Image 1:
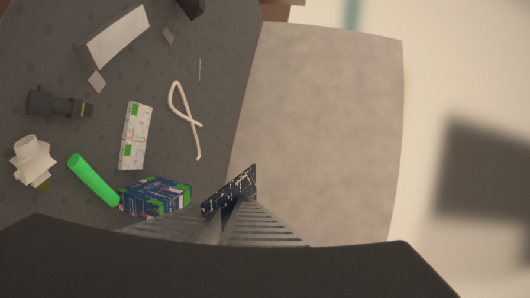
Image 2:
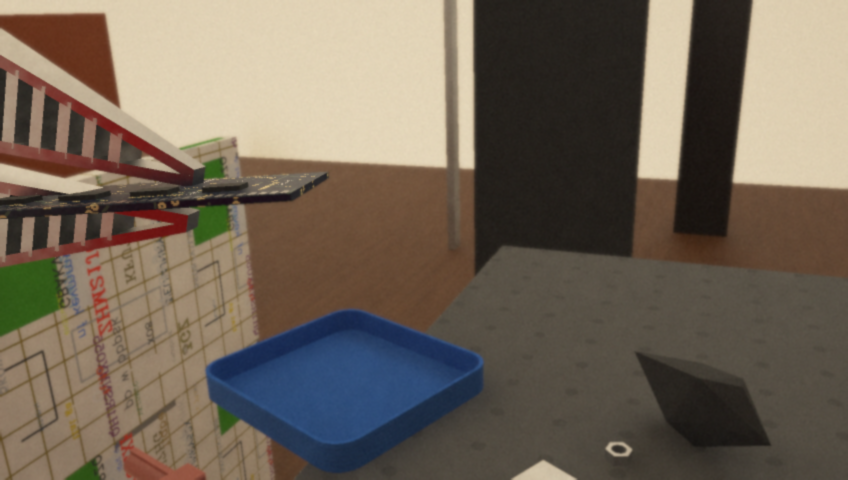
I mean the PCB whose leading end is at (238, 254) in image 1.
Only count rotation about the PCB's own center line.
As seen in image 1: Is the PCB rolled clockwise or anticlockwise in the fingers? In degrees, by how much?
15° clockwise
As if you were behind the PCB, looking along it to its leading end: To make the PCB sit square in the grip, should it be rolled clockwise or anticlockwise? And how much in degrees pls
15° anticlockwise
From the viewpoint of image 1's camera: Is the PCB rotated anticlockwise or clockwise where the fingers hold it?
Clockwise
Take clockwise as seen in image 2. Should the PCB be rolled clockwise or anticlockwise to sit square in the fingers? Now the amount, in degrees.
15° clockwise
